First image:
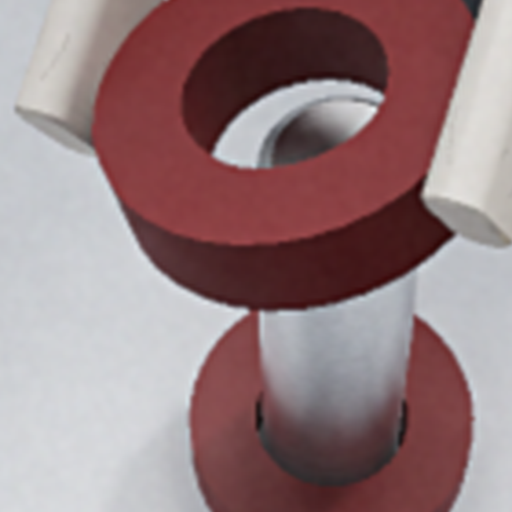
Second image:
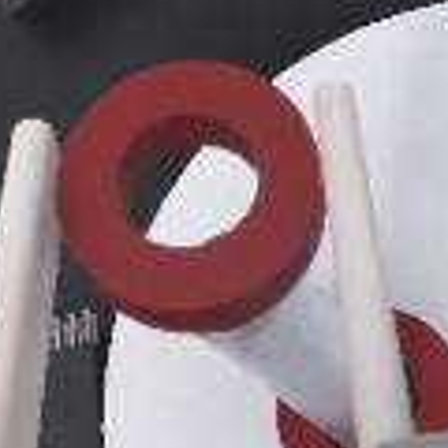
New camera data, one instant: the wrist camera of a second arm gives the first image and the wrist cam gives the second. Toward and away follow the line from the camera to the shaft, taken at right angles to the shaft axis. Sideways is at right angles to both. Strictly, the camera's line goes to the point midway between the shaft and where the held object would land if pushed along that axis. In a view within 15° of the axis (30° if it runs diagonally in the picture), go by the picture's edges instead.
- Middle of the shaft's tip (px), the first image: (343, 162)
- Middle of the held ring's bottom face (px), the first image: (309, 158)
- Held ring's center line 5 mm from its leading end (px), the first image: (291, 106)
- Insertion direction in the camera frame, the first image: [-0.04, 0.37, 0.93]
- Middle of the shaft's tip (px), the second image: (227, 282)
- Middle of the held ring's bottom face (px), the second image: (197, 208)
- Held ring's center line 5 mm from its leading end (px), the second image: (189, 186)
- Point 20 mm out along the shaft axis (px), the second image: (130, 199)
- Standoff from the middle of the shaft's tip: 7.3 mm
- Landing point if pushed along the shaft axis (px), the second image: (229, 237)
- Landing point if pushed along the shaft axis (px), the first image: (308, 214)

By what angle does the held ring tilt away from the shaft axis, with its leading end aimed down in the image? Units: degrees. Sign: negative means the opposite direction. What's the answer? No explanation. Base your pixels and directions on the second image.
10.4

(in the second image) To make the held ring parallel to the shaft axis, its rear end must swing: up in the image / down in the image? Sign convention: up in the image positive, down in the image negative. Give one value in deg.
-10.4

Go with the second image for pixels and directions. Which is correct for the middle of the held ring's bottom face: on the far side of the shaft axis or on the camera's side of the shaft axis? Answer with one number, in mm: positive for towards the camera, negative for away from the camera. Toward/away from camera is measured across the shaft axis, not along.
-3.2

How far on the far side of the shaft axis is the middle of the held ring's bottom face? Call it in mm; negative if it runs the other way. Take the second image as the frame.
3.2

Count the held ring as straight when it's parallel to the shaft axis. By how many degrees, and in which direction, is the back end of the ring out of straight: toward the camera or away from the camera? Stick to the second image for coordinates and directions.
13.3°, toward the camera

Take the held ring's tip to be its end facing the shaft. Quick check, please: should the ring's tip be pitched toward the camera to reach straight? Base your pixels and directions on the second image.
Yes

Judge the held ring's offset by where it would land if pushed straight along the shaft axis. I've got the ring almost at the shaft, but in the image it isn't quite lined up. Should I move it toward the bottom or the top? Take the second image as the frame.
bottom

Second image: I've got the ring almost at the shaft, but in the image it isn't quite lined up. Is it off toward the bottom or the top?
top

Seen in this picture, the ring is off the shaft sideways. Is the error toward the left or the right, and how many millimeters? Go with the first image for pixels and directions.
Toward the left, 2.2 mm

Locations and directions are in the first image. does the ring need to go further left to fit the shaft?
no
